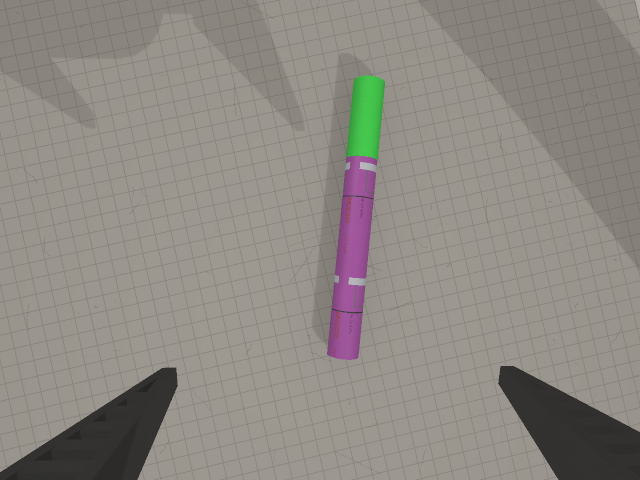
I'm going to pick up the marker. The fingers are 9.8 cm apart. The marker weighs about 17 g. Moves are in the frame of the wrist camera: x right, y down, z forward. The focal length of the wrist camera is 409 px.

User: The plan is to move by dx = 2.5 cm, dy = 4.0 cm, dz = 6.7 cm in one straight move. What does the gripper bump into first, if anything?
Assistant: Nothing

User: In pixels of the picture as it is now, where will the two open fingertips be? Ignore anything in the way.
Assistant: [280, 414] and [488, 412]

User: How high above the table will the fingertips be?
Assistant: 2.4 cm
